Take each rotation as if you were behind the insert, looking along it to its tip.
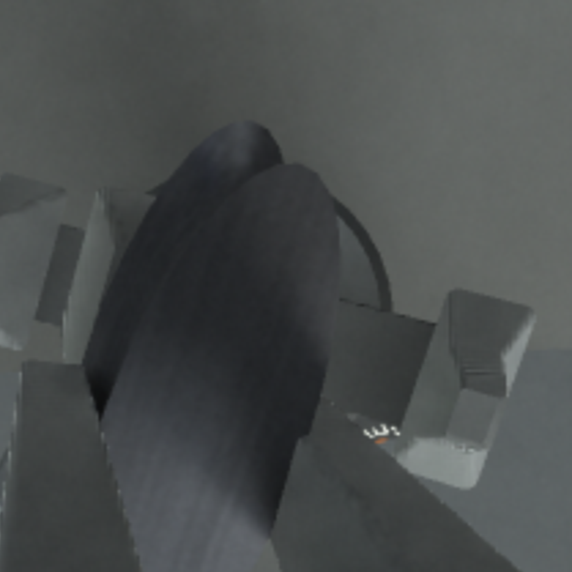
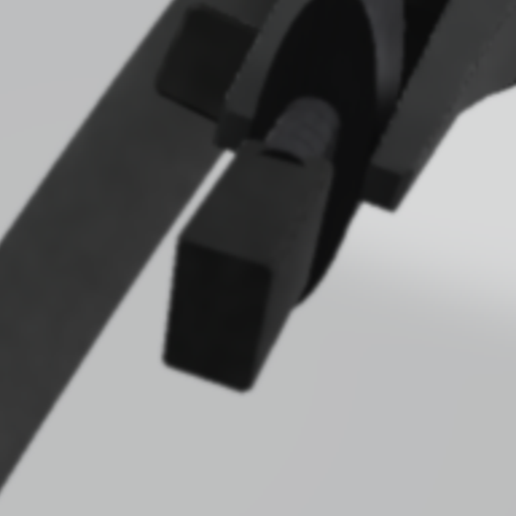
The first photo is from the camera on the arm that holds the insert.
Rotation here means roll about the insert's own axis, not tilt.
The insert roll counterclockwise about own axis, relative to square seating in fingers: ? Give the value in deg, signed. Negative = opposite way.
-6.0
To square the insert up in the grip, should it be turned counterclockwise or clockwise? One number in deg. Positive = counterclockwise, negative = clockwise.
+6.0
